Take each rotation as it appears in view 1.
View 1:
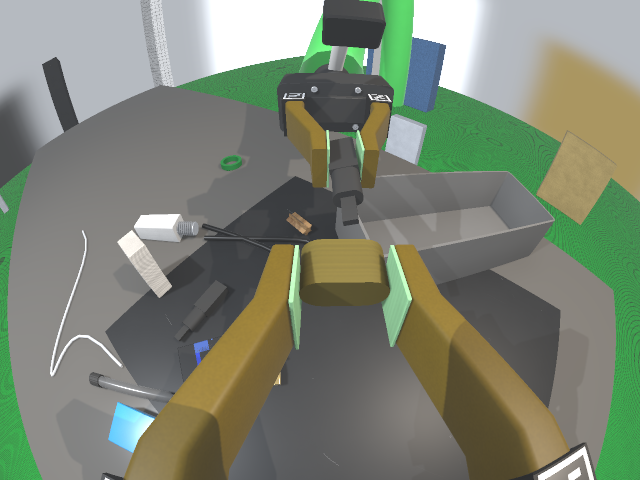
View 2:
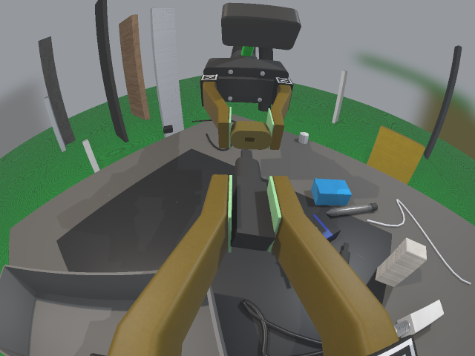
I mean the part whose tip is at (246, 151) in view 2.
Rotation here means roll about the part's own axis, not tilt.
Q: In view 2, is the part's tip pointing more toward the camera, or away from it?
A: Away
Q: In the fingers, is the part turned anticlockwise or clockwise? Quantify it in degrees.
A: Anticlockwise, 14°
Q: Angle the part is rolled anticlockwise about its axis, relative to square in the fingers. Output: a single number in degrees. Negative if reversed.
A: 14
